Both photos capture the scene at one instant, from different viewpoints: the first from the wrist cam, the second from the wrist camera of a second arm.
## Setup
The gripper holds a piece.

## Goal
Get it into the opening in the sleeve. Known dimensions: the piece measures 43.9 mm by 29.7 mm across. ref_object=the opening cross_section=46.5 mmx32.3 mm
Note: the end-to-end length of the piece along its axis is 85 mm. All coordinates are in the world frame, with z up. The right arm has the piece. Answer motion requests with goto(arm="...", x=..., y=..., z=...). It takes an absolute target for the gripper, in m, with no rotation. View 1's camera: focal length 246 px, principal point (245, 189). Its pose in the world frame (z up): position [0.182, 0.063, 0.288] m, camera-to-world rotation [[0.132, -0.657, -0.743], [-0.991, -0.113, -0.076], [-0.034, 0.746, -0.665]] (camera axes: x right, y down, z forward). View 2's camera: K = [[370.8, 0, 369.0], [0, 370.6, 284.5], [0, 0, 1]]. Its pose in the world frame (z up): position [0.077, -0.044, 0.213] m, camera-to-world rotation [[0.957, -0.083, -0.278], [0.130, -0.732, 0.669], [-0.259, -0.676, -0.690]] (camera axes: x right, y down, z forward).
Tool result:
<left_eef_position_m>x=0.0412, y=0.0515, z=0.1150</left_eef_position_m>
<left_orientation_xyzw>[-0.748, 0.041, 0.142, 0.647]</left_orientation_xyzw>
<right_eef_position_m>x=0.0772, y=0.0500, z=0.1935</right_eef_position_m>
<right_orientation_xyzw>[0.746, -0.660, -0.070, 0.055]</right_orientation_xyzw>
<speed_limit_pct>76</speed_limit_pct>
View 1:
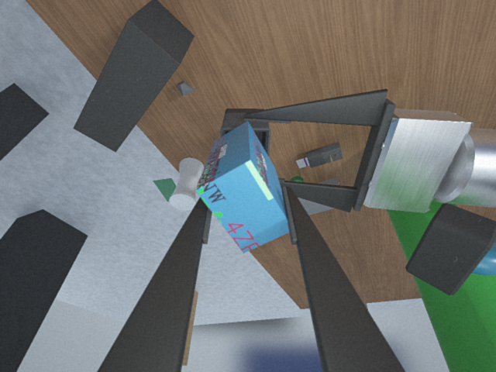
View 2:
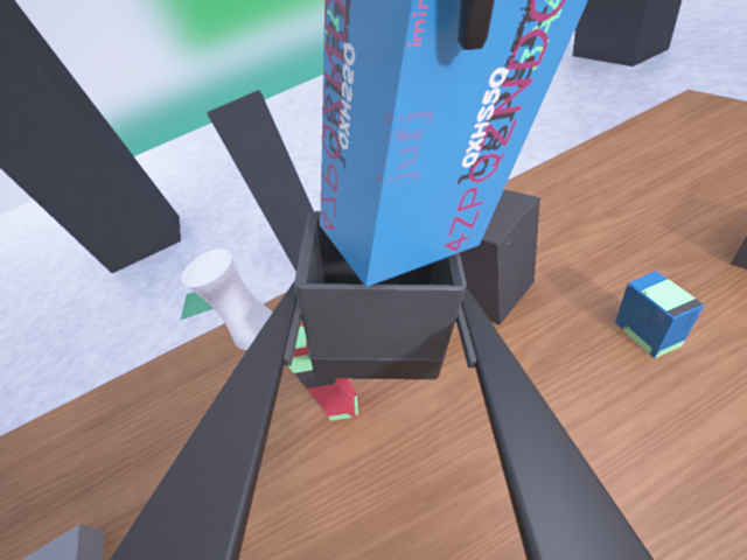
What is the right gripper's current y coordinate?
0.0500 m
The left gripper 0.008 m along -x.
goto(arm="left", x=0.0332, y=0.0515, z=0.1150)
